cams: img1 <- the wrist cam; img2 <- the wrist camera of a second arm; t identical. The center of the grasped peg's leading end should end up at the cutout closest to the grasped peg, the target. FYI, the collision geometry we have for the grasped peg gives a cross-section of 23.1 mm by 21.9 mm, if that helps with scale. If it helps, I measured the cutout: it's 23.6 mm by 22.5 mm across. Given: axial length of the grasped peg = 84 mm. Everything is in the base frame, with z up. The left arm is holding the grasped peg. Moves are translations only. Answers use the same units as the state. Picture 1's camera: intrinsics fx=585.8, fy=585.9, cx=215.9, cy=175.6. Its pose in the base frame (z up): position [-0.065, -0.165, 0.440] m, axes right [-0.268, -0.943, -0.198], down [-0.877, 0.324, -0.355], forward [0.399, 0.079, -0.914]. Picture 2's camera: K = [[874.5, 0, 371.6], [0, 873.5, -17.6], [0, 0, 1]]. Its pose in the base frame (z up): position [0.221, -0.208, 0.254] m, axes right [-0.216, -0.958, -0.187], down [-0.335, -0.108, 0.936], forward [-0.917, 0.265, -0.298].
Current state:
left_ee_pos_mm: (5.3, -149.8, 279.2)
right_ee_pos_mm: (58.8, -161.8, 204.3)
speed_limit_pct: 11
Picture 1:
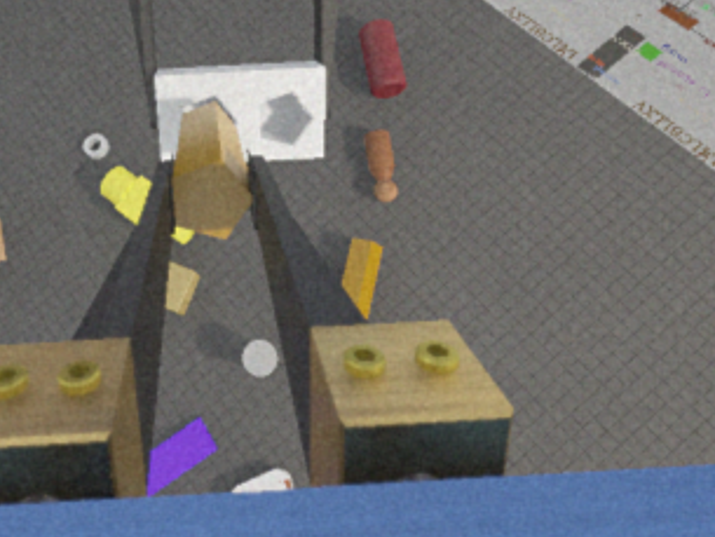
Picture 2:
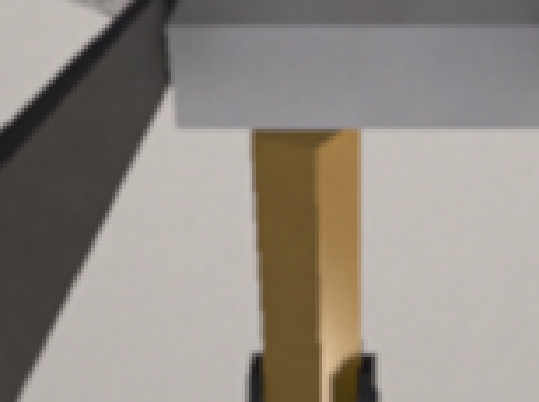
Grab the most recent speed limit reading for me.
11%
